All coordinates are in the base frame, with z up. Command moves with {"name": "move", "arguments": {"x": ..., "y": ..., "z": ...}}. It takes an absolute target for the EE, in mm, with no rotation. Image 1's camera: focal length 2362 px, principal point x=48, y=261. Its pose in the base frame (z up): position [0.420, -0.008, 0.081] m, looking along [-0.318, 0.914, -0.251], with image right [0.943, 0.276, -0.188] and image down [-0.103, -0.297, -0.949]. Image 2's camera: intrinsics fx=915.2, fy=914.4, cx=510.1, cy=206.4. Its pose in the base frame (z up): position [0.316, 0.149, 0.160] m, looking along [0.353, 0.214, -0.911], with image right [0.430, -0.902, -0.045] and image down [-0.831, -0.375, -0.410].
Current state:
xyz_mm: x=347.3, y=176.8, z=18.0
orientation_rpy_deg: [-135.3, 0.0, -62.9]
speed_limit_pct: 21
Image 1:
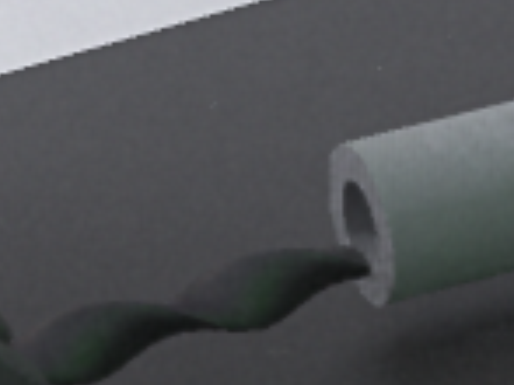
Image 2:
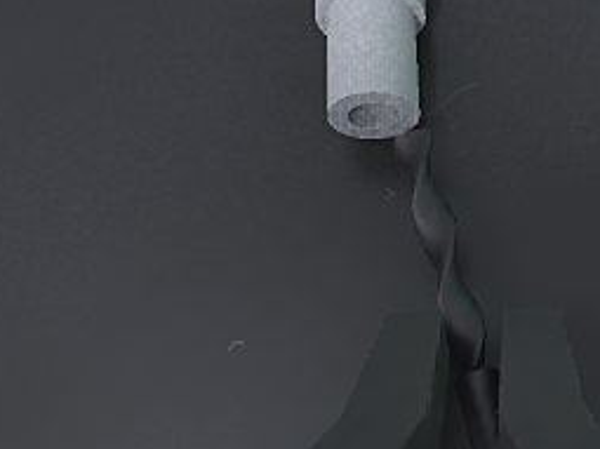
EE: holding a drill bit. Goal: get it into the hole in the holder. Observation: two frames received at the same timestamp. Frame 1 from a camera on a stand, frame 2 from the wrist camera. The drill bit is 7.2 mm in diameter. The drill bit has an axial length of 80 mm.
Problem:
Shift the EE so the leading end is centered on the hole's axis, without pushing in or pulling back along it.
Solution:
{"name": "move", "arguments": {"x": 344.1, "y": 182.2, "z": 19.5}}
